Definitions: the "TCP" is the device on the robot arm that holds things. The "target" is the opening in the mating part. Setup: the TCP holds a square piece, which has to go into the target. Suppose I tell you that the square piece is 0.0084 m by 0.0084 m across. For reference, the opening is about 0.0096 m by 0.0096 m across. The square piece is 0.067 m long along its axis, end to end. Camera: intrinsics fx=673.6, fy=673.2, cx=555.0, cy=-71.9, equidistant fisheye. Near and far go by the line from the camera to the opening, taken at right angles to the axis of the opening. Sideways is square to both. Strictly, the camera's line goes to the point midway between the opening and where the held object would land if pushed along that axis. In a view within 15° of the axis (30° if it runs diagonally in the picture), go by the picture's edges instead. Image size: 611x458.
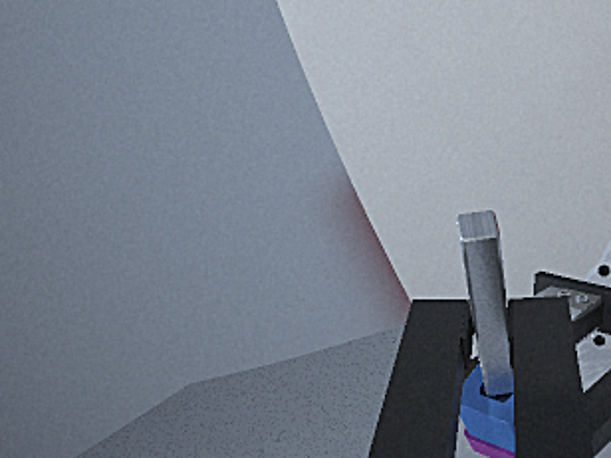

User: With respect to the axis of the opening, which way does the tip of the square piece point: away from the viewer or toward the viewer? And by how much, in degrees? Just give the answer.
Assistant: 9 deg away
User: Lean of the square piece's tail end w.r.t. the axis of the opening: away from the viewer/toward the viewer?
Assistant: Toward
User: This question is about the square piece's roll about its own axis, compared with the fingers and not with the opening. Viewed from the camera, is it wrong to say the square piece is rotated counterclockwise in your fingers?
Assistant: No
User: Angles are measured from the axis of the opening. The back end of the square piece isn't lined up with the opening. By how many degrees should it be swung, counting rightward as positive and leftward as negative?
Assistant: -7°
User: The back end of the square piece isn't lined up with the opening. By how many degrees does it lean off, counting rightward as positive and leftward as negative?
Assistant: +7°
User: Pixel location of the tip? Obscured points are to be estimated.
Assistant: (499, 382)
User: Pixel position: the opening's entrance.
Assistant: (499, 385)
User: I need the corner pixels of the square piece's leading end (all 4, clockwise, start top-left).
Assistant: (483, 374), (510, 369), (515, 391), (488, 395)
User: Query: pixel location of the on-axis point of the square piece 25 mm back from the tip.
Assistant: (492, 334)
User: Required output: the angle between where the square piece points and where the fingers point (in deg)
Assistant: 67
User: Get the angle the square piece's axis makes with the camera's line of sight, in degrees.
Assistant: 31
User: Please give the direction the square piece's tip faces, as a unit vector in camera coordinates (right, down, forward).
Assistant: [0.01, 0.93, 0.36]
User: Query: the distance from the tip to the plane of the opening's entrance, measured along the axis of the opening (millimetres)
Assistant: 1
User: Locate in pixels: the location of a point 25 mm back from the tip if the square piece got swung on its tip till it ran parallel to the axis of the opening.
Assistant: (475, 328)
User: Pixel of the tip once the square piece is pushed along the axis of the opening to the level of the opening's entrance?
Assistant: (500, 385)
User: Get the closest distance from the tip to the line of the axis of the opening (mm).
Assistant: 0
